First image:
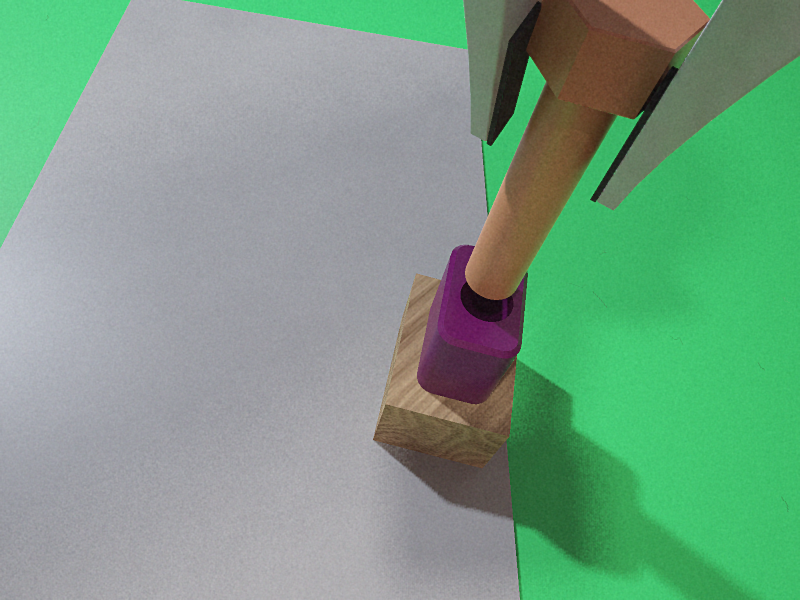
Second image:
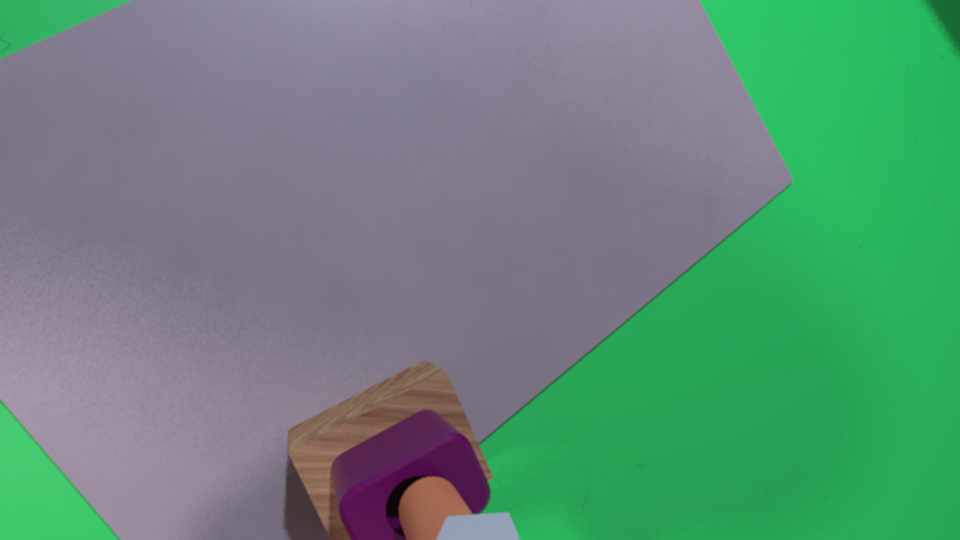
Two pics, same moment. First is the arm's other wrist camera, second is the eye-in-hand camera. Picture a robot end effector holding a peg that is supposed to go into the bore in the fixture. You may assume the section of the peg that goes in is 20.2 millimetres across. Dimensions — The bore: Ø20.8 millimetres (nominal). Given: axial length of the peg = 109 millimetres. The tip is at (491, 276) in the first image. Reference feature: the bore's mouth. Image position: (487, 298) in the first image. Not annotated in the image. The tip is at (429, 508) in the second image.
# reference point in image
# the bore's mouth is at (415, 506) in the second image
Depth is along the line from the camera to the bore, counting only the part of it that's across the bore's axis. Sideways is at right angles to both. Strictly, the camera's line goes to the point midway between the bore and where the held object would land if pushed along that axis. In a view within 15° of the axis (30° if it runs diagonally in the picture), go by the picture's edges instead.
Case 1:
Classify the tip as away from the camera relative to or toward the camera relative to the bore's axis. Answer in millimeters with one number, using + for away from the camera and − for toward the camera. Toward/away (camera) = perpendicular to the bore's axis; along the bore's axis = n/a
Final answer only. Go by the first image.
3.0

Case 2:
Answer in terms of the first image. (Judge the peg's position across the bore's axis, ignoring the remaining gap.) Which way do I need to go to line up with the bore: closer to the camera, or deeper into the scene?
Closer to the camera.

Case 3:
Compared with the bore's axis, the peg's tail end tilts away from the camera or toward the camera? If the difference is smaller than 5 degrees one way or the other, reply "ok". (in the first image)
ok

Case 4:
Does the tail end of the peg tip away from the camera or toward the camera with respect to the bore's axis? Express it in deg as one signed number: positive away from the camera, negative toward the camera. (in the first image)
-2

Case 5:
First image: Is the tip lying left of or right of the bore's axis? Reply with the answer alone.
left

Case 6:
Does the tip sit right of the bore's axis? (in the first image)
no
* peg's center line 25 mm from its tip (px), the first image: (512, 234)
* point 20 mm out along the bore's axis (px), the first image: (503, 266)
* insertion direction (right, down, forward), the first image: [-0.17, 0.56, 0.81]
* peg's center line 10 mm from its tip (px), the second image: (436, 520)
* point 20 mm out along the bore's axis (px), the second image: (430, 531)
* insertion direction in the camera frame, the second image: [-0.33, 0.03, 0.94]
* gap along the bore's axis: 9.1 mm
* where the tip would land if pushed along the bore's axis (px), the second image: (423, 498)
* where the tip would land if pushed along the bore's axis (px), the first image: (484, 290)

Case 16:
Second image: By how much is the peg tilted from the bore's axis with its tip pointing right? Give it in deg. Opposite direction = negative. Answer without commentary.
2
